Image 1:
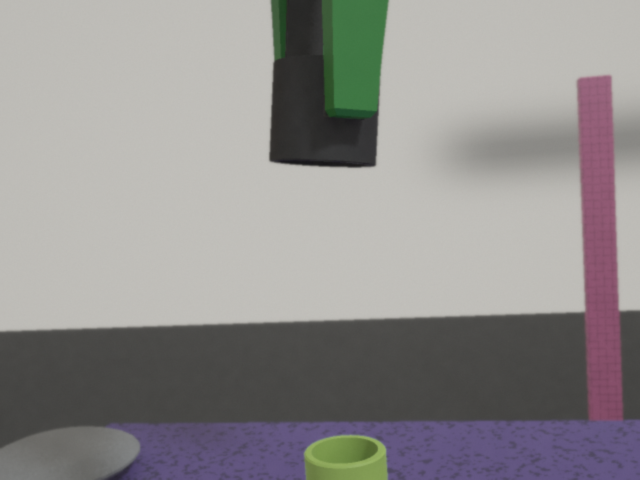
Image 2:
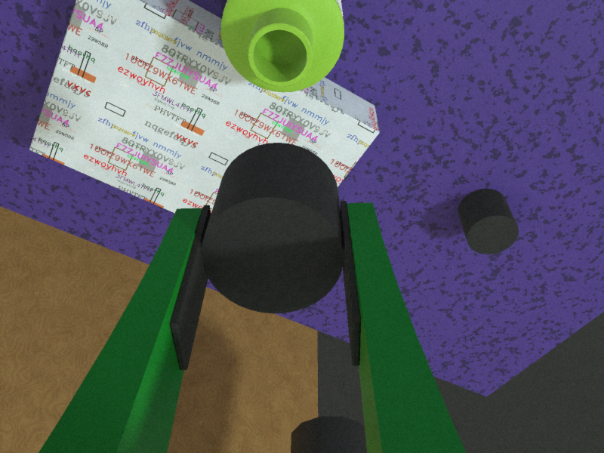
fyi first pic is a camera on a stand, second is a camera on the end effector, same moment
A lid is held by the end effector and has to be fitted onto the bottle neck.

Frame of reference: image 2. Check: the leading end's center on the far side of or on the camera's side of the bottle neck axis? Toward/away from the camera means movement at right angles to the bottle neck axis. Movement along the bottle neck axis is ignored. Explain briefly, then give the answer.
Image 2: leading end at [279, 197], bottle neck at [280, 56]
Image 1: leading end at [322, 164], bottle neck at [344, 449]
Let g be the gap along the axis, d the offset away from image 2's camera, and s the offset to the right in image 2
s ≈ 3.8 mm
In image 2 it looks 33.8 mm out along the axis: 0.38 g + 0.92 d - 0.02 s = 33.8
In image 1 it looks 76.9 mm out along the axis: 0.93 g - 0.09 d - 0.36 s = 76.9
Solving: g = 84.4 mm, d = 2.0 mm
So: far side
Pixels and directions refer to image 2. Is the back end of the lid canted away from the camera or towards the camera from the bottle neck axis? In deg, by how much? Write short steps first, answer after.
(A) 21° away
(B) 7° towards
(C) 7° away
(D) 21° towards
If it were straight, the lid would be seen about 36° from end-on
It's seen about 29° from end-on
Its back end leans 36 - 29 = 7° towards the camera, so its leading end points away from the camera
So: B
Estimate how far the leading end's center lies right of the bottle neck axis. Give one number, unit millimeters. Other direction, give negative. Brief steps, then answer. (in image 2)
Leading end at [279, 197], bottle neck at [280, 56]
Gap along the axis ≈ 84.6 mm
Pushed straight on, it lands at [290, 62]
Its miss has a component of 10.4 px right
Scale that way ≈ 2.71 px/mm
Offset = 10.4 / 2.71 = 3.8 mm
So: 3.8
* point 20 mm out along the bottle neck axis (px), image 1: [340, 384]
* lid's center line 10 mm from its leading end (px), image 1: [324, 128]
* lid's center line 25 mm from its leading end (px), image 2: [273, 253]
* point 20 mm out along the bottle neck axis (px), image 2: [277, 80]
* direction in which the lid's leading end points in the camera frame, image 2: [0.02, -0.53, 0.85]
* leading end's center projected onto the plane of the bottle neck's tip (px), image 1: [342, 455]
